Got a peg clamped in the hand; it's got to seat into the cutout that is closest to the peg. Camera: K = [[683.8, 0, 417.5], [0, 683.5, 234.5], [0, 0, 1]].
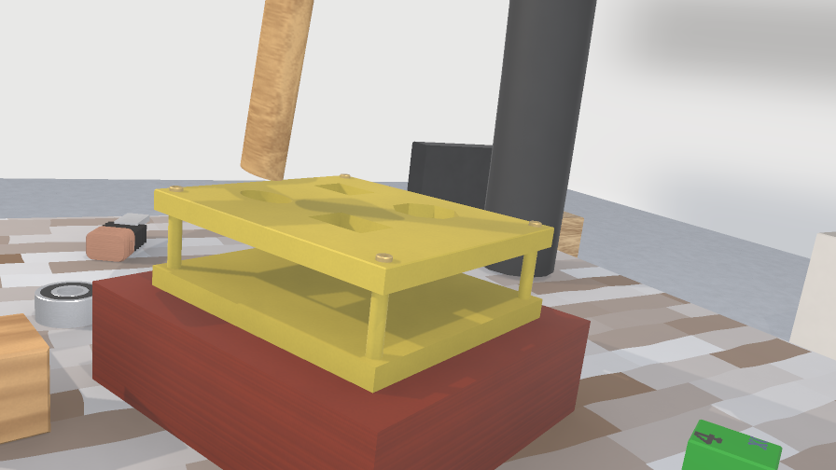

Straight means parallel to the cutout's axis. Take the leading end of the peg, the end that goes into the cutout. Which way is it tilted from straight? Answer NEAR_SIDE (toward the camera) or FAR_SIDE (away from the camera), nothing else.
FAR_SIDE
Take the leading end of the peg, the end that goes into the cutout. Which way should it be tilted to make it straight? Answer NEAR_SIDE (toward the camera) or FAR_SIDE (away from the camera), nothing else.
NEAR_SIDE
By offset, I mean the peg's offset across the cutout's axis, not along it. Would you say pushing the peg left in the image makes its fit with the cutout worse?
Yes
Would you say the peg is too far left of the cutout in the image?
Yes
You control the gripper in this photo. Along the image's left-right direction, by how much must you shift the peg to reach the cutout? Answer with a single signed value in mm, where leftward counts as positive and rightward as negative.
-2.1 mm
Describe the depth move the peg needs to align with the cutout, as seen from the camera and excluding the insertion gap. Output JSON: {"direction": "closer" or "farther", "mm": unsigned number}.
{"direction": "farther", "mm": 6.9}
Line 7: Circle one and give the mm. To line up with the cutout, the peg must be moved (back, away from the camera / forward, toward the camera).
Back, away from the camera, 6.9 mm
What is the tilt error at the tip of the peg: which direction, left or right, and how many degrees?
Left, 6°
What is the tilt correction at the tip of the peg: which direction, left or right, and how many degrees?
Right, 6°
